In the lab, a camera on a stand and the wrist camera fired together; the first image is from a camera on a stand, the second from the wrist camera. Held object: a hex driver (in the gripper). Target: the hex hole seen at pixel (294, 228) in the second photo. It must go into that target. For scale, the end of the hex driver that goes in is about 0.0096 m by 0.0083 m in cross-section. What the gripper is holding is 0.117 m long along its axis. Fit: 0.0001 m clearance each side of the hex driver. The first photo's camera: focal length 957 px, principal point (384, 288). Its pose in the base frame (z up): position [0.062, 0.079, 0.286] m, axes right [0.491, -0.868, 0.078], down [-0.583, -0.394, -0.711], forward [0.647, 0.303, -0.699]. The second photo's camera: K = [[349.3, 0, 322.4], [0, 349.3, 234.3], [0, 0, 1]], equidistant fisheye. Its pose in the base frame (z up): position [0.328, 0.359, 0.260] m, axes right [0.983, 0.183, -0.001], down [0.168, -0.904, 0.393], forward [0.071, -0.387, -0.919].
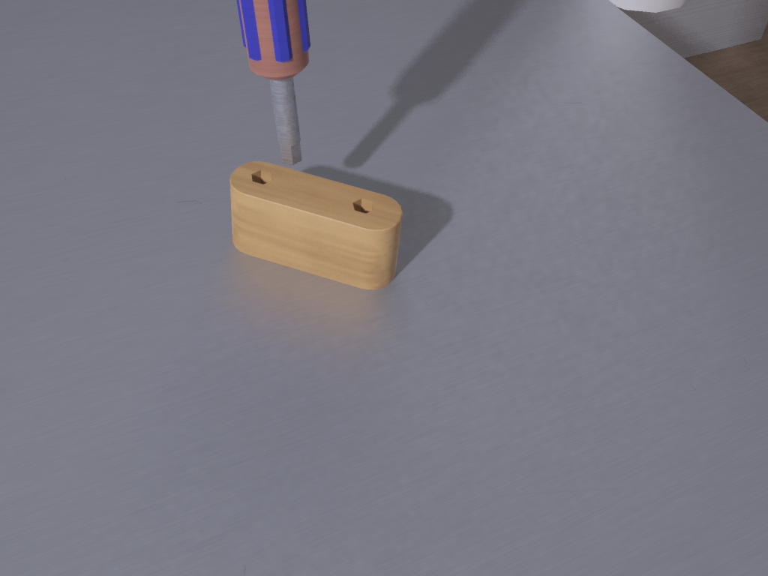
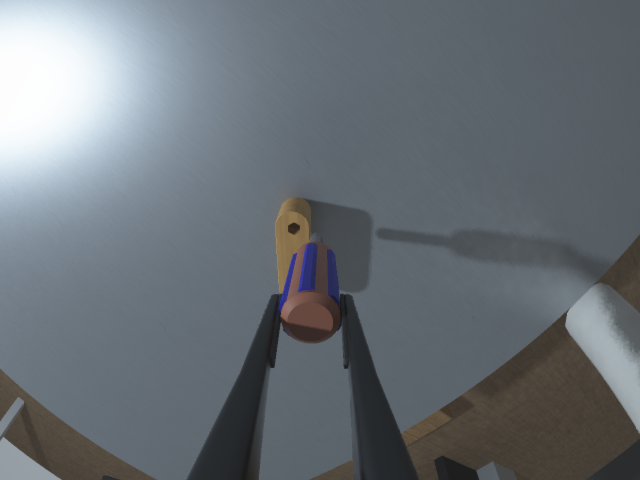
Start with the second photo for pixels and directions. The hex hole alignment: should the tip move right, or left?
left
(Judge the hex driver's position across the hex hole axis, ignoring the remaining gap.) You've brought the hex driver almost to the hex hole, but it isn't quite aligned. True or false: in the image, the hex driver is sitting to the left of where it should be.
False
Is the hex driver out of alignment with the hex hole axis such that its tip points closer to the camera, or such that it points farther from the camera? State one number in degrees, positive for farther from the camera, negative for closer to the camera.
7
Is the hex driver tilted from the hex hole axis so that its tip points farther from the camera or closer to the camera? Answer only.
farther
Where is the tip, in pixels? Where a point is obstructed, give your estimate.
(316, 238)
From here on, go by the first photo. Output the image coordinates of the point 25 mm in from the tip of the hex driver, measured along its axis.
(285, 109)
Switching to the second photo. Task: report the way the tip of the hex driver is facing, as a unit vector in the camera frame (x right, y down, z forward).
[0.00, -0.27, 0.96]
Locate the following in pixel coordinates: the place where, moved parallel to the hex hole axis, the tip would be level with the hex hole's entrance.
(316, 237)
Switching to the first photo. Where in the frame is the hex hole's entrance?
(262, 177)
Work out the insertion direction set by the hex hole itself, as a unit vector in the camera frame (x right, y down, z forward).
[-0.08, 0.71, 0.70]
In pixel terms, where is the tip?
(291, 159)
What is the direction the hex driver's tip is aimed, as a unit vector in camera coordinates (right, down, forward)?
[0.04, 0.74, 0.67]
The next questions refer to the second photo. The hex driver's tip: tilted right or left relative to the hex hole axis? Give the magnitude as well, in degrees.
1° right
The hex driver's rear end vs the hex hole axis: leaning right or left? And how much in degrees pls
1° left
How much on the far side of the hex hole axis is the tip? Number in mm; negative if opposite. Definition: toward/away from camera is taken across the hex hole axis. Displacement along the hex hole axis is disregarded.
5
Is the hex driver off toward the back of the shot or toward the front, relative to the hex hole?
Toward the back
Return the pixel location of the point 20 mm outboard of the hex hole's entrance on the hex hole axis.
(291, 240)
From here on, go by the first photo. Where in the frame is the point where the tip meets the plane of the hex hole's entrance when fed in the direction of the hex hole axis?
(291, 160)
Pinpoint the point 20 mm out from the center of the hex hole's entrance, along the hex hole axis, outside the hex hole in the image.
(261, 138)
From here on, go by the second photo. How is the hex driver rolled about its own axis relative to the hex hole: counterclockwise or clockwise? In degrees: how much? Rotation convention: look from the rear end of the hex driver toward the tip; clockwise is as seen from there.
0°
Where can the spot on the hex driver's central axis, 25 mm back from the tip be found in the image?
(315, 249)
